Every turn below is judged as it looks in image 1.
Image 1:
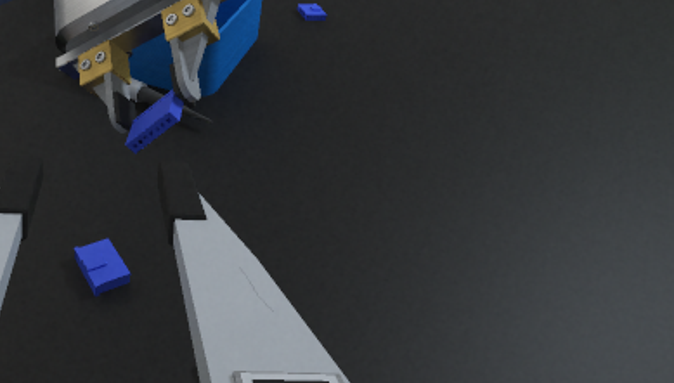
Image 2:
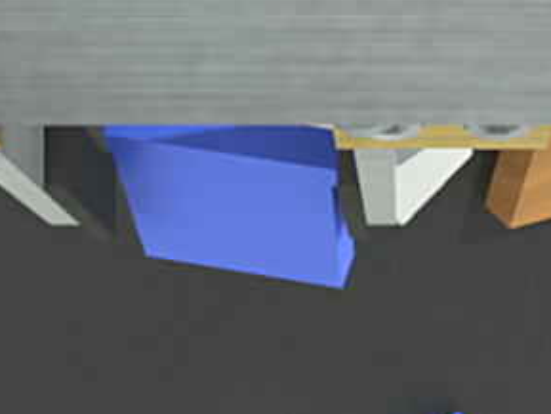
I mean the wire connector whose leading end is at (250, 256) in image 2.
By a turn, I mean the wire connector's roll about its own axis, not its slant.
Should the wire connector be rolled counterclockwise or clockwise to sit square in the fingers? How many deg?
13 deg clockwise
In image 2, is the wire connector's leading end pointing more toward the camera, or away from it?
away
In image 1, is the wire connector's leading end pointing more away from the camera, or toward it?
toward
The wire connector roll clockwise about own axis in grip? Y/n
no
